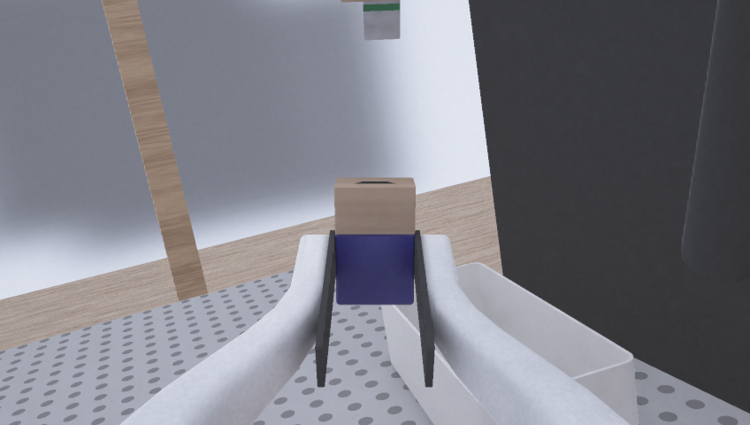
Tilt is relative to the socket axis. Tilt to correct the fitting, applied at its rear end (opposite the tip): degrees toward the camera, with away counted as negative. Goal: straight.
-21.7°
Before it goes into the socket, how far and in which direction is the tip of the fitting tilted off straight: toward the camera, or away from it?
21.7° away from the camera
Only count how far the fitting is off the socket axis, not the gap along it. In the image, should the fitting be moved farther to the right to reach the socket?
No
